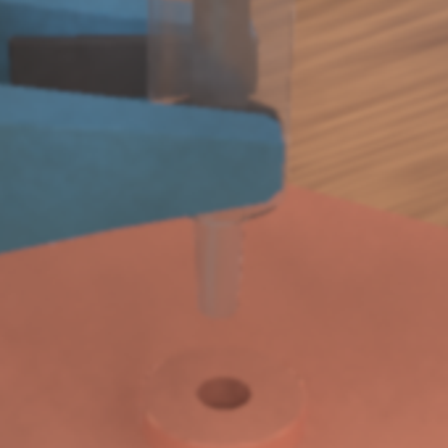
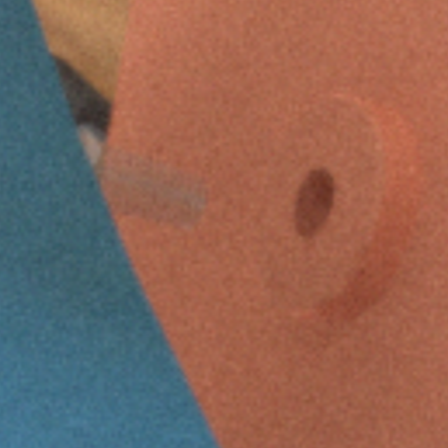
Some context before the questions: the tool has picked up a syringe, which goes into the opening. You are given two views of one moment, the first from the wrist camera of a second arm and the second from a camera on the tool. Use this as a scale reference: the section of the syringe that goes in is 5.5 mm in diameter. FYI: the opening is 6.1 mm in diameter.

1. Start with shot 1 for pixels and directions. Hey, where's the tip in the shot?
(218, 307)
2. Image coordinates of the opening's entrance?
(223, 393)
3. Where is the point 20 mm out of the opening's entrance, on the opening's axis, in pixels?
(226, 240)
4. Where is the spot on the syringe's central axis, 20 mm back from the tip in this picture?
(219, 144)
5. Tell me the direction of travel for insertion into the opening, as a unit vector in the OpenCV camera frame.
[-0.06, 0.77, 0.63]
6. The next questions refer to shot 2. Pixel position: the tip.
(193, 202)
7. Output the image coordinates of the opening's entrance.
(313, 202)
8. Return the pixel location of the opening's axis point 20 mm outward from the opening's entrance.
(94, 140)
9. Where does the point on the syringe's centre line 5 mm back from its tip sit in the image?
(139, 187)
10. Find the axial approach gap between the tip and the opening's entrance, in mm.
9
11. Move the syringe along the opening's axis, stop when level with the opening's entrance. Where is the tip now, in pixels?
(294, 230)
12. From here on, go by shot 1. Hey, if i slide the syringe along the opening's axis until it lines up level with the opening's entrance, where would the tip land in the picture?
(216, 376)
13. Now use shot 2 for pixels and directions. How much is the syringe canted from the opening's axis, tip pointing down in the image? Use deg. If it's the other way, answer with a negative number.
0
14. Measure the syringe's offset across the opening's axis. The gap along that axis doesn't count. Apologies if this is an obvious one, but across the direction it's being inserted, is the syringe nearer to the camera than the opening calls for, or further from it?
further
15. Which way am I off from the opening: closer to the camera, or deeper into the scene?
Deeper into the scene.
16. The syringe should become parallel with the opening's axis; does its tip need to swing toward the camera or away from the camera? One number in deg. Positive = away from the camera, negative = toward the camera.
0
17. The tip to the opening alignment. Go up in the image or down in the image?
Up
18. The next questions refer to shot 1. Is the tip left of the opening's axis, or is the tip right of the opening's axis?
Left
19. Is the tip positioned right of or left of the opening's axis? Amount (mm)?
1 mm left
